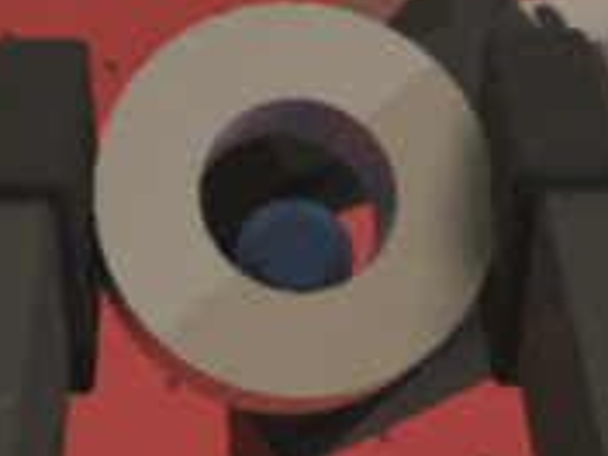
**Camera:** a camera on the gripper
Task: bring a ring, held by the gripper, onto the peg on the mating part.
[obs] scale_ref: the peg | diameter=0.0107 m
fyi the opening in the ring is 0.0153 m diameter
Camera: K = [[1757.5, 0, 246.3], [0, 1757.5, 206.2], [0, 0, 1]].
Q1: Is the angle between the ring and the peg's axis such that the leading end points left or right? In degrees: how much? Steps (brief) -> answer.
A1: Leading end at (281, 224)
10 mm back along its center line: (298, 194)
If it were straight, that would be at (283, 190)
The difference has a component of 14.7 px right
At about 13.18 px/mm, that's 14.7 / 13.18 = 1.1 mm
Its back end leans asin(1.1 / 10) = 6° that way, so its leading end points left
=> 6 deg left
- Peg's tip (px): (295, 251)
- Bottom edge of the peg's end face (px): (295, 288)
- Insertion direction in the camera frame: [0.00, 0.27, 0.96]
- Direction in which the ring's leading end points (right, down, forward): [-0.11, 0.24, 0.96]
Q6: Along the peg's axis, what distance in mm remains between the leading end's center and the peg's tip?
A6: Unclear from nearly end-on: probably 7 to 23 mm. A side view would settle it.
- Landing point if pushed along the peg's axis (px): (279, 257)
